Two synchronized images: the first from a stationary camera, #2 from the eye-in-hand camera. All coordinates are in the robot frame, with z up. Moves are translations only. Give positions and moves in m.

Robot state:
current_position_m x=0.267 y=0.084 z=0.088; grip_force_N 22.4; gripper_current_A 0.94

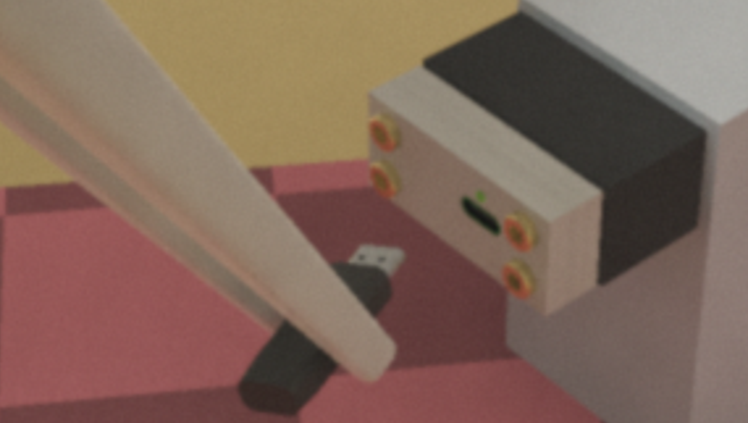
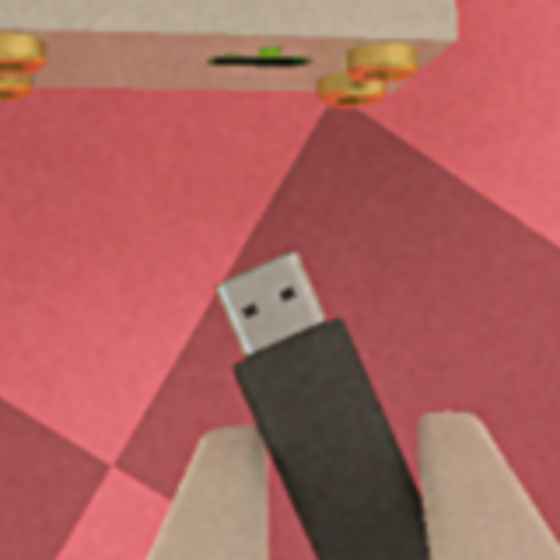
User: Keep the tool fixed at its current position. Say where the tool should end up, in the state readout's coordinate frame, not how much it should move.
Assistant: x=0.267 y=0.084 z=0.088
